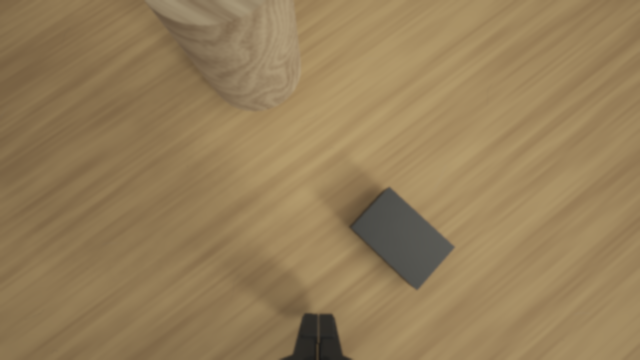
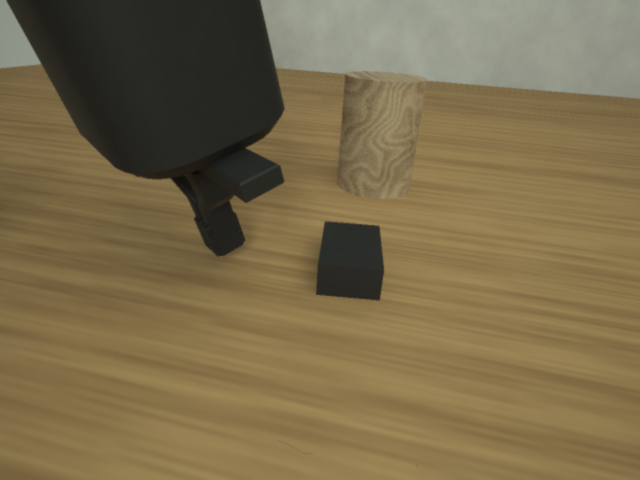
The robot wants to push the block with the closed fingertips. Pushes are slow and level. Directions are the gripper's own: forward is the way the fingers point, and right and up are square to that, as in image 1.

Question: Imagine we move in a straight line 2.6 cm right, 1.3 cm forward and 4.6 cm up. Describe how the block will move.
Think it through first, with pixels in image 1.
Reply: The push goes from [318, 327] to [378, 214].
In image 1, it goes mostly up.
The center of mass is at [398, 236].
The push's line passes left of the center of mass.
Pushing up, left of the center of mass, turns it clockwise.
Answer: It slides, and turns clockwise by about 45° (seen from above).

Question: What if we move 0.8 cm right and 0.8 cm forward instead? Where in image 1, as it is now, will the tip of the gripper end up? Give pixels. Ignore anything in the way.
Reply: [335, 316]
